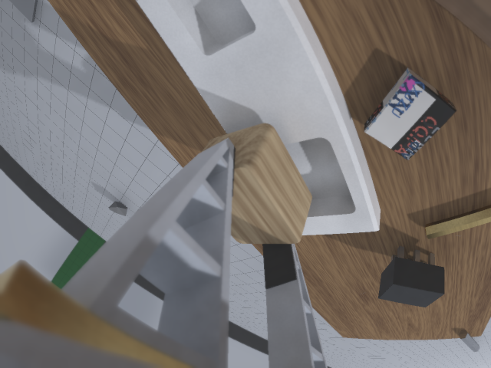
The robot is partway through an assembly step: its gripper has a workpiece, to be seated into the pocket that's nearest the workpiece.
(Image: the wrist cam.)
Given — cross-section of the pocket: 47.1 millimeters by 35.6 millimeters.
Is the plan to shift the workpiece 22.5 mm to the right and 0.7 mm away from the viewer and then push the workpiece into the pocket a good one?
Yes. It's already straight, so go ahead.
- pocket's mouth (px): [308, 183]
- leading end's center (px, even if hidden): [262, 169]
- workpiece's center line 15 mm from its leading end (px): [251, 193]
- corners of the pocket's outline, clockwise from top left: [253, 152], [327, 135], [357, 213], [294, 218]
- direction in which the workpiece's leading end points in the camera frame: [0.35, -0.71, 0.61]
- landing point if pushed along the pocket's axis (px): [264, 165]
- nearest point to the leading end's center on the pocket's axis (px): [307, 188]
